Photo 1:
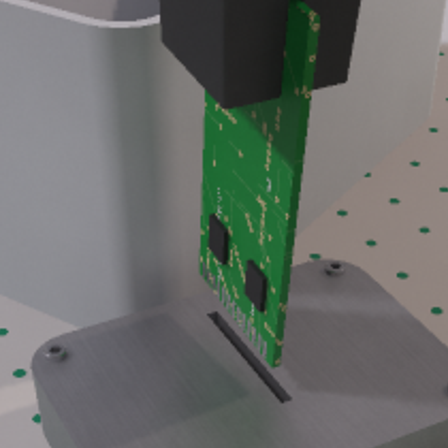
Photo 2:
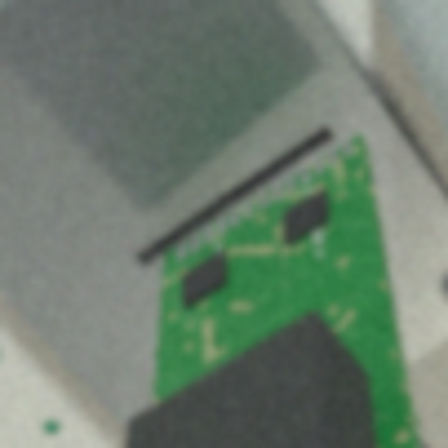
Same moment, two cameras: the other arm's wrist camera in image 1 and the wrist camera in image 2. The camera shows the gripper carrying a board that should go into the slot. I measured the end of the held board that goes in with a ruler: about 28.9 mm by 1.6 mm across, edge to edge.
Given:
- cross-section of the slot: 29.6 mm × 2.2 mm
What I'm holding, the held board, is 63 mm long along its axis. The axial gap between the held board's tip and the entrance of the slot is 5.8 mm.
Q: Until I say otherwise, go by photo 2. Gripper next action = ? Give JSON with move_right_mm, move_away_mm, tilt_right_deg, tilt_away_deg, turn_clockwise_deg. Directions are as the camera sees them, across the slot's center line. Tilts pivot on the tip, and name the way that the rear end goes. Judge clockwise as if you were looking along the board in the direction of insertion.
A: {"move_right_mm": -3.6, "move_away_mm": 1.7, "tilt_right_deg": 5, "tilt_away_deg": -3, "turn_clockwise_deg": 0}
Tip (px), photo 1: (237, 318)
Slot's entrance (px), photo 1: (247, 354)
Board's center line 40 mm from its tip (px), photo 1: (251, 120)
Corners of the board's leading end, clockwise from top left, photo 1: (199, 273), (206, 271), (279, 366), (271, 369)
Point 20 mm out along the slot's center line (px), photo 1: (248, 262)
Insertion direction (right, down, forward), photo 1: [-0.01, 0.72, 0.69]
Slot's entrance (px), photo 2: (233, 197)
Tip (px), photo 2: (263, 198)
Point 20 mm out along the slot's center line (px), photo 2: (245, 269)
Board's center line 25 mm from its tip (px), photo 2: (267, 307)
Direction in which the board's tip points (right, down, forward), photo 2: [-0.17, -0.56, 0.81]
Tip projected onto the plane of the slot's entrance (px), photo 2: (259, 179)
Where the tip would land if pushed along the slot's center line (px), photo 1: (237, 343)

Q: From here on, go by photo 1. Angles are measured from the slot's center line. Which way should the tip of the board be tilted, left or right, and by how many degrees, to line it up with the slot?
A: Right, 3.1 degrees

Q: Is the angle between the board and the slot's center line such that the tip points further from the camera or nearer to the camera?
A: Further

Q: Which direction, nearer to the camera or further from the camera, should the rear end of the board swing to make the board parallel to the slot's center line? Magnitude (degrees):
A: Further, 4.5°
